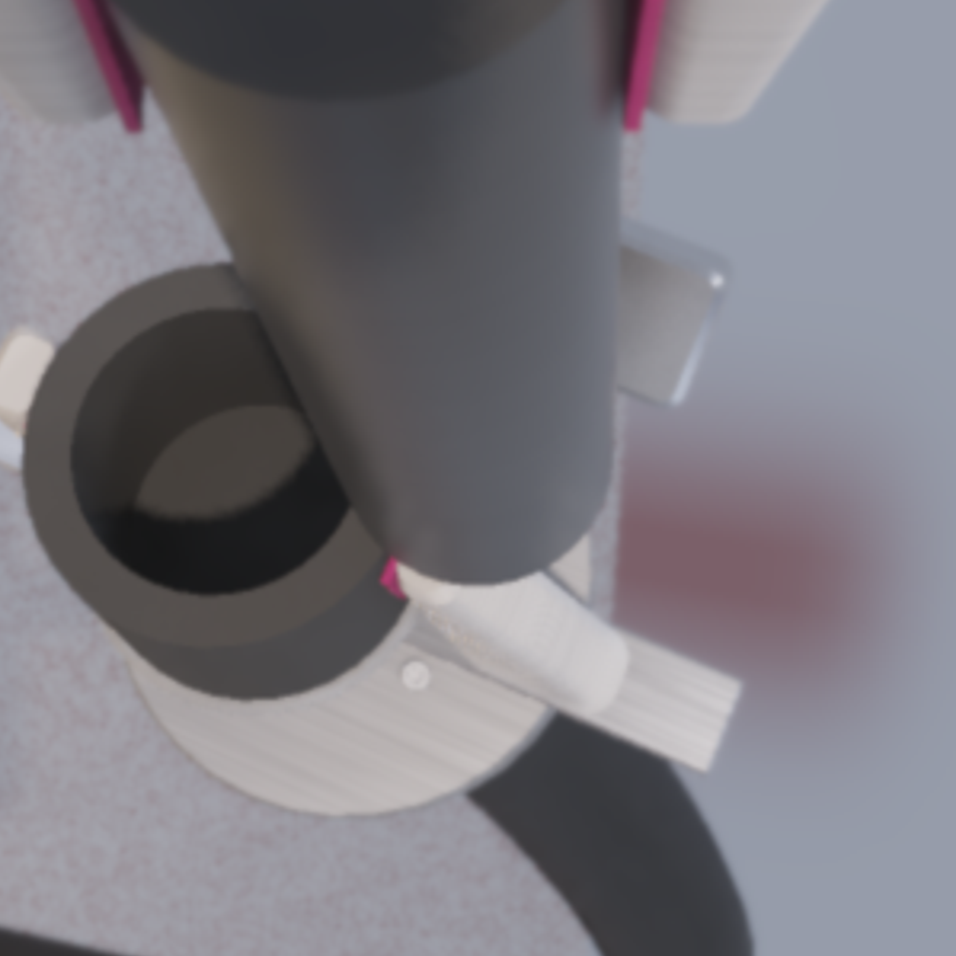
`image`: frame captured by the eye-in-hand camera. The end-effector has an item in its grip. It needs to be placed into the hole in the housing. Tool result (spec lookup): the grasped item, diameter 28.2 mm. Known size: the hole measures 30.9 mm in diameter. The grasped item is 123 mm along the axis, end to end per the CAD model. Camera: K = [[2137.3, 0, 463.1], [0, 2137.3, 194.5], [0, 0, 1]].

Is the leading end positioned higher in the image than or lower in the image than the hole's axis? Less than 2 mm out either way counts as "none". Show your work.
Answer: Leading end at [477, 450], hole at [217, 448]
Gap along the axis ≈ 2.8 mm
Pushed straight in, it lands at [477, 457]
Its miss has a component of 10.2 px down in the image
Scale that way ≈ 9.35 px/mm
Offset = 10.2 / 9.35 = 1.1 mm
Final answer: none
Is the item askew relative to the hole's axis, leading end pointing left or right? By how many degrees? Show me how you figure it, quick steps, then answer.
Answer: Leading end at [477, 450]
50 mm back along its center line: [445, 299]
If it were straight, that would be at [471, 300]
The difference has a component of 26.1 px left
At about 12.3 px/mm, that's 26.1 / 12.3 = 2.1 mm
Its tail end leans asin(2.1 / 50) = 2° that way, so its leading end points right
Final answer: right, 2°
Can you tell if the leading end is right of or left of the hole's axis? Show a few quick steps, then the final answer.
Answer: Leading end at [477, 450], hole at [217, 448]
Gap along the axis ≈ 2.8 mm
Pushed straight in, it lands at [477, 457]
Its miss has a component of 260.6 px right
Scale that way ≈ 9.56 px/mm
Offset = 260.6 / 9.56 = 27.3 mm
Final answer: right
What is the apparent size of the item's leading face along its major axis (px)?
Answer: 272 px
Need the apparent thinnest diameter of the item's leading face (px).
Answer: 264 px
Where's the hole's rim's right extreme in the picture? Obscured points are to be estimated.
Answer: [364, 447]
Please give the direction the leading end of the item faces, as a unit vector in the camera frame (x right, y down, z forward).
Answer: [0.06, 0.36, 0.93]
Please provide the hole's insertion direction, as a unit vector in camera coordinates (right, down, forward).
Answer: [0.02, 0.36, 0.93]
